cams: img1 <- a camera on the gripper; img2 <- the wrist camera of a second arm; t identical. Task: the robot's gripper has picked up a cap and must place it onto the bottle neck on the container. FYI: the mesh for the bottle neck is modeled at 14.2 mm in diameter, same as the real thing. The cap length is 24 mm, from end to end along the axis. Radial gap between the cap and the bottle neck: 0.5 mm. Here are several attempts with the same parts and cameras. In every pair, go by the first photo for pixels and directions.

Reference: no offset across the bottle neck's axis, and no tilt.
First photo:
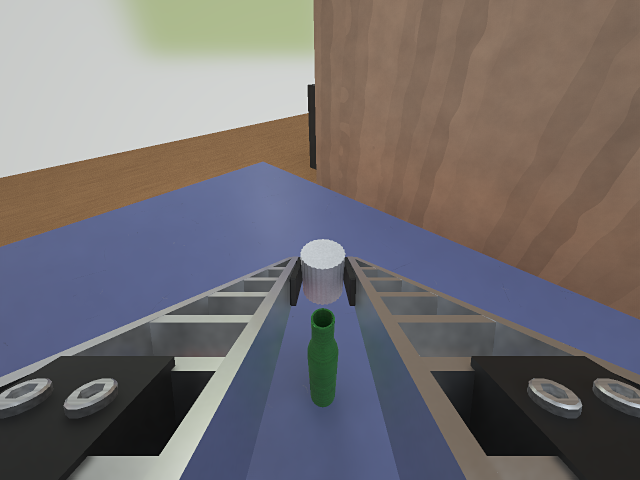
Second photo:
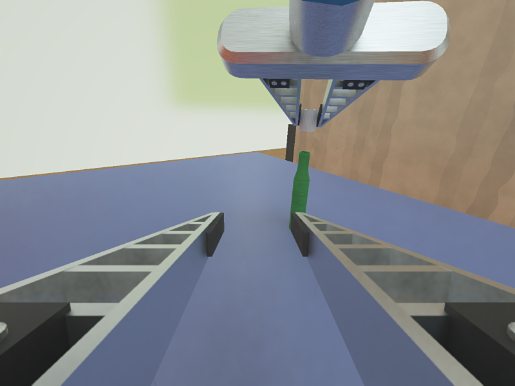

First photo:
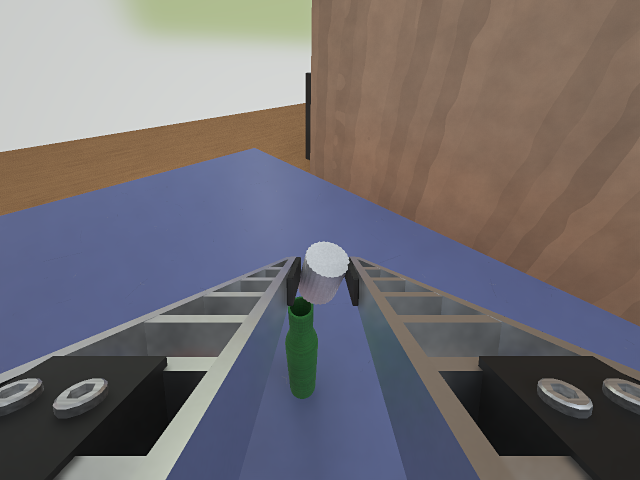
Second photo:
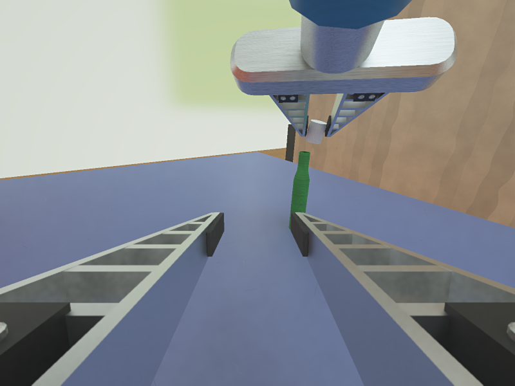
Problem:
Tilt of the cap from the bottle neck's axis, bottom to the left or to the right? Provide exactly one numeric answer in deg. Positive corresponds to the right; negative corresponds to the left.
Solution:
-10
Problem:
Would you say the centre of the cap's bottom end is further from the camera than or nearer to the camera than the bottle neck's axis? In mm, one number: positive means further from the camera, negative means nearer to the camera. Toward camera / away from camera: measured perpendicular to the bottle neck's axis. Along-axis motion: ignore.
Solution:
2.9
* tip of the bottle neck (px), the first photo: x=300, y=306
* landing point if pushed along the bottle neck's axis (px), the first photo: x=316, y=302
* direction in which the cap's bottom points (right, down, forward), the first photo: [-0.22, 0.67, 0.71]

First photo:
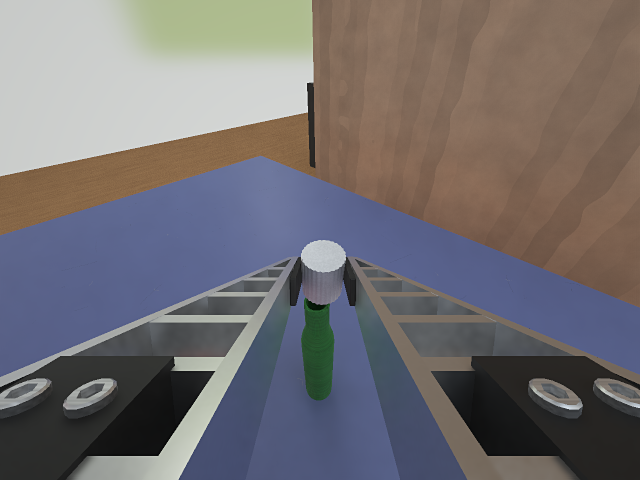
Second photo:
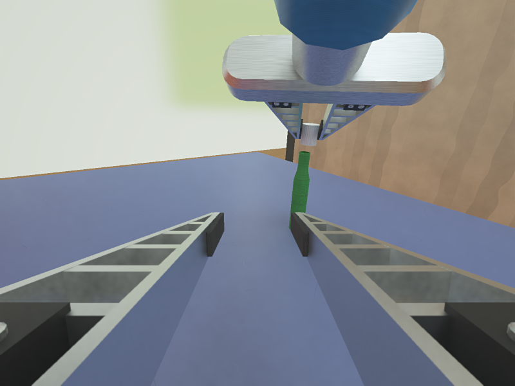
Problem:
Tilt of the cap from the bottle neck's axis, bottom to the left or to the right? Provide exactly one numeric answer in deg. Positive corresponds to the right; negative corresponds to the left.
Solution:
-2
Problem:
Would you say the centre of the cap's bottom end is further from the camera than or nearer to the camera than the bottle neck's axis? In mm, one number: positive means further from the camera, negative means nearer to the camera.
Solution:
0.8
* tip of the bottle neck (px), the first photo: x=316, y=301
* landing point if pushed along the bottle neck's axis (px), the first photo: x=322, y=300
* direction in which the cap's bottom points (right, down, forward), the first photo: [-0.03, 0.75, 0.66]
